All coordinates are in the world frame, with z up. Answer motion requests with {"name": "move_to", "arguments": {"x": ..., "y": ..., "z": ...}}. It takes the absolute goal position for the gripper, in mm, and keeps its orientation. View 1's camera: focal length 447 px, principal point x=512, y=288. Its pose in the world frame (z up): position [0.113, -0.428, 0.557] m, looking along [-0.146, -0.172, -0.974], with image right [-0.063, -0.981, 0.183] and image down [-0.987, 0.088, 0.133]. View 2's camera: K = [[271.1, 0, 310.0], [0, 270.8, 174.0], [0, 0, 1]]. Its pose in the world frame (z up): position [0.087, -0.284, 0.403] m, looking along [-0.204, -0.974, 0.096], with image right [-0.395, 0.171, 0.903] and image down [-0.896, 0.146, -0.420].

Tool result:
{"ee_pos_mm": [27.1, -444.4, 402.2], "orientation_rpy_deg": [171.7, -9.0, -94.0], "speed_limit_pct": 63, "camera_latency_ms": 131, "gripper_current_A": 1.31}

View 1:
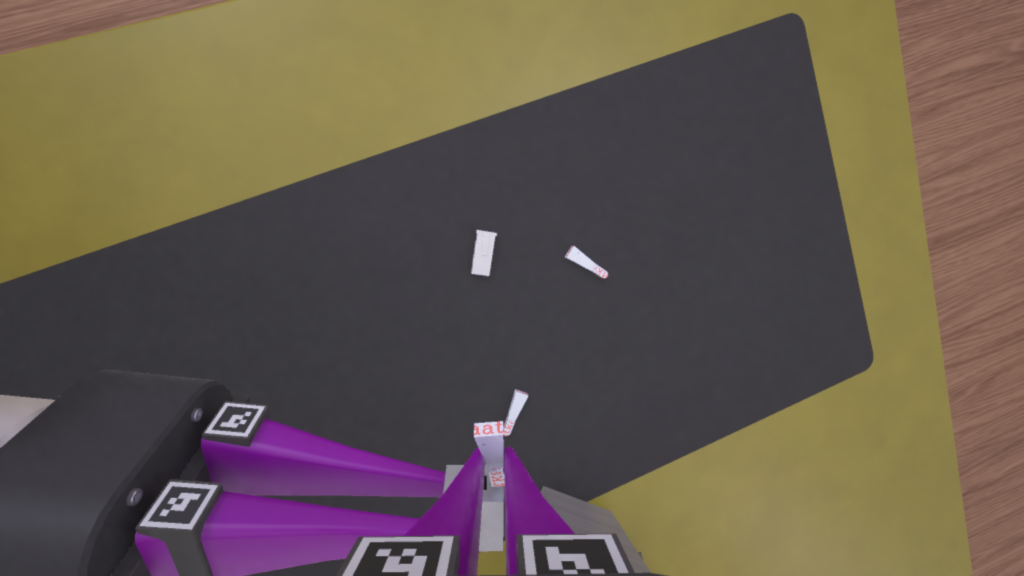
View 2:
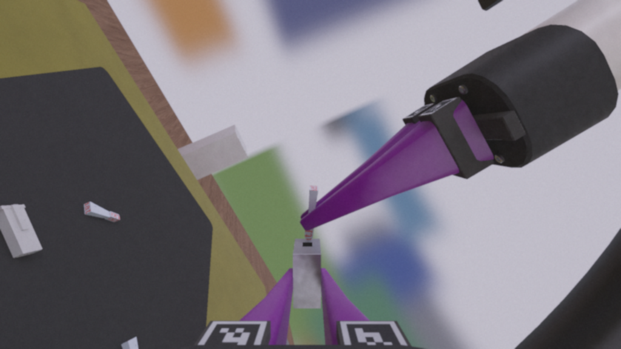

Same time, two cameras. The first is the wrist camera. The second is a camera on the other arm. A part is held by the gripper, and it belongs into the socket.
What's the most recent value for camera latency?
131 ms
